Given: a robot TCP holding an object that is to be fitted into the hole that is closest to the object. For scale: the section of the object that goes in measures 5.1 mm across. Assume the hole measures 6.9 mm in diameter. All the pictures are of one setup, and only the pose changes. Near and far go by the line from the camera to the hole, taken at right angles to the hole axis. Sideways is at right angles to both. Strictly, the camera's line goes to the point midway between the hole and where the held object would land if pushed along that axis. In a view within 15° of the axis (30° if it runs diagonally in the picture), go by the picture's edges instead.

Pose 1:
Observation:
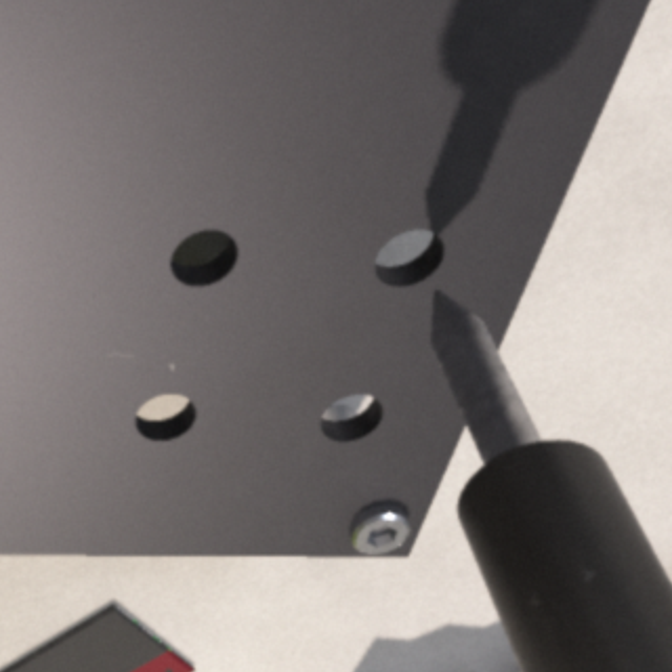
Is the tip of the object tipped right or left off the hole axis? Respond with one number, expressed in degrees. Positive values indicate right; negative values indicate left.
1
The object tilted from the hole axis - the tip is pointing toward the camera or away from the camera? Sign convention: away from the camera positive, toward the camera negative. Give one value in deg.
2
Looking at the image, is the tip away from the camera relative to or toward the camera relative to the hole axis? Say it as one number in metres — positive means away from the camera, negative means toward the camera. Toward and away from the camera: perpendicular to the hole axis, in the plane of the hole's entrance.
0.001

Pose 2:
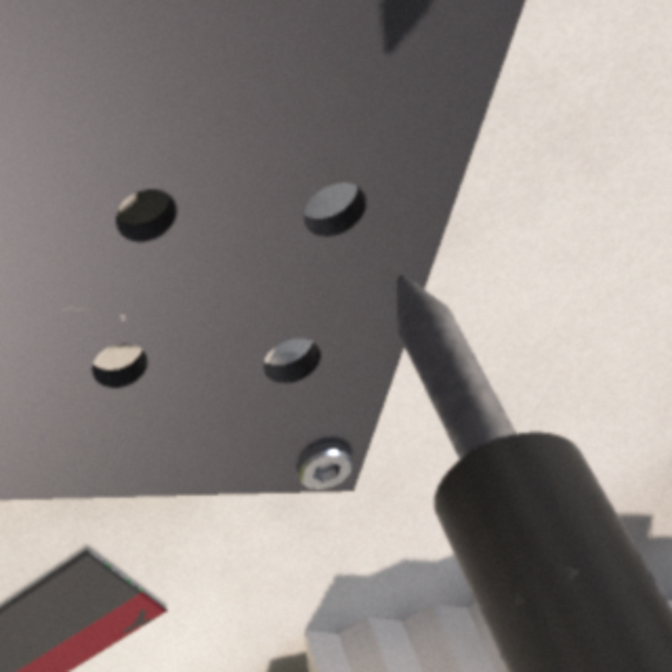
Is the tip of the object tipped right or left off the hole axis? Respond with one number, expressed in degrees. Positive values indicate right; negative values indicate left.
0
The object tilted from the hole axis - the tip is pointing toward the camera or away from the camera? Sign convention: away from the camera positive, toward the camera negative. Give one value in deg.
0
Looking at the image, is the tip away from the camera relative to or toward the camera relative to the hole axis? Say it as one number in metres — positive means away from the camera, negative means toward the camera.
-0.004
